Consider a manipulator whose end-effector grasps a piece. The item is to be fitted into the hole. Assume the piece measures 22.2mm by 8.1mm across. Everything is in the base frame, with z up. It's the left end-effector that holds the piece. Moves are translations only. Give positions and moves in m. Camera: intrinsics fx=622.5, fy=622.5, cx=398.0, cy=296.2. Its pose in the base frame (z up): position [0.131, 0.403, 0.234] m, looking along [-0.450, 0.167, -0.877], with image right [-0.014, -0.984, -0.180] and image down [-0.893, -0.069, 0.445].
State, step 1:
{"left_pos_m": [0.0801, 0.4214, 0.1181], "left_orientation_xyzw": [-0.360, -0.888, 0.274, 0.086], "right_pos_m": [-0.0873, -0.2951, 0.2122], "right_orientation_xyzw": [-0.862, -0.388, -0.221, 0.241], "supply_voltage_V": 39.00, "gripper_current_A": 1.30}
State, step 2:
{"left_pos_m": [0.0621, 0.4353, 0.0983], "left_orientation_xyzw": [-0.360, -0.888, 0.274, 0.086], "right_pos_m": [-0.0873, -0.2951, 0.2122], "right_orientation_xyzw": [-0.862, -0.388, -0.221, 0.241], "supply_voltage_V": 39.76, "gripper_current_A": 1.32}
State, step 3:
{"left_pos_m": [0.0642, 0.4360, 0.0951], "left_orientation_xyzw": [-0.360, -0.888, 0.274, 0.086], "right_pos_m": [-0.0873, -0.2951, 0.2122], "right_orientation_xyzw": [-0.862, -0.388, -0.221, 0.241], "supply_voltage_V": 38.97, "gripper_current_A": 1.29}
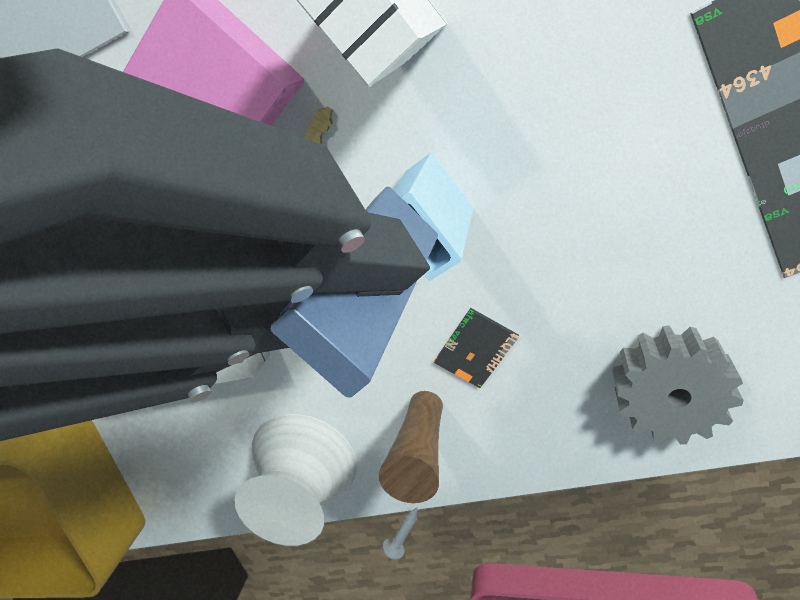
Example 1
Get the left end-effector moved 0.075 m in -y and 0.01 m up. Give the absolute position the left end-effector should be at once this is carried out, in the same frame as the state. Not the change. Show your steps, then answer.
Now at [0.0642, 0.4360, 0.0951]
Move by [0.0000, -0.0750, 0.0100]
x: 0.0642 + 0.0000 = 0.0642
y: 0.4360 - 0.0750 = 0.3610
z: 0.0951 + 0.0100 = 0.1051
=> [0.0642, 0.3610, 0.1051]
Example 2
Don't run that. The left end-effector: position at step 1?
[0.0801, 0.4214, 0.1181]
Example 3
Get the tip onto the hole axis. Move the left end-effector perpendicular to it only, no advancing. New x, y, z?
[0.0567, 0.4320, 0.0951]
